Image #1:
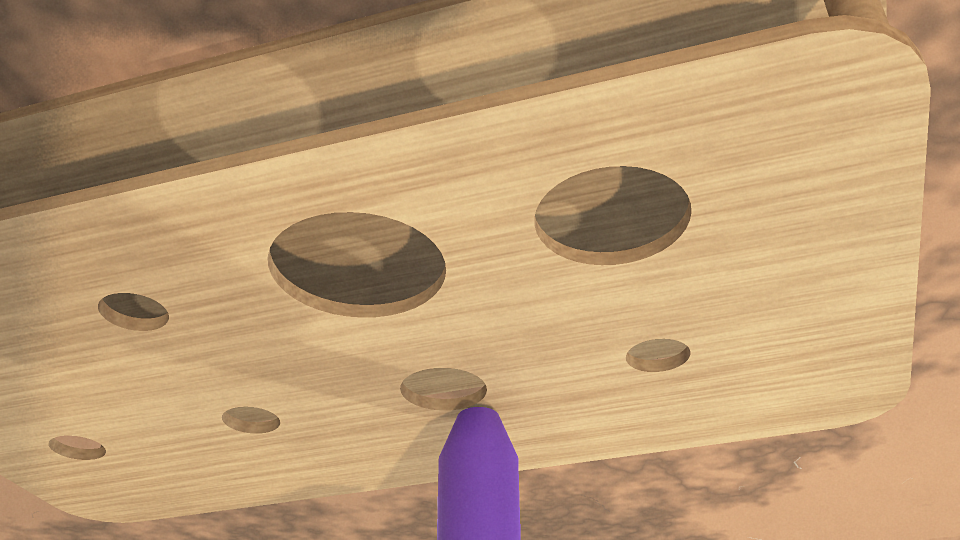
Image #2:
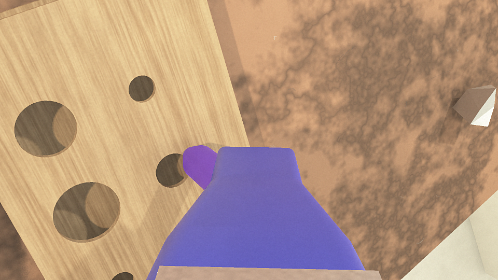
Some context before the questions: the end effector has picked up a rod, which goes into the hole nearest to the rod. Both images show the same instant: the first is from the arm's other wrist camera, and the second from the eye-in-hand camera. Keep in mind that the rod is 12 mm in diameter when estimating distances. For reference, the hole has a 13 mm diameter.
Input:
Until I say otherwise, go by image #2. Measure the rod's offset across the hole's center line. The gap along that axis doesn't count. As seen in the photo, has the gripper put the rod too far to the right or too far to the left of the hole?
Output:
It has put it too far to the right.

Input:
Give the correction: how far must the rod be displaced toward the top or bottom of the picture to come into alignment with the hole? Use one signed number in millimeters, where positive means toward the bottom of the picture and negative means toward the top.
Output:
+5.1 mm
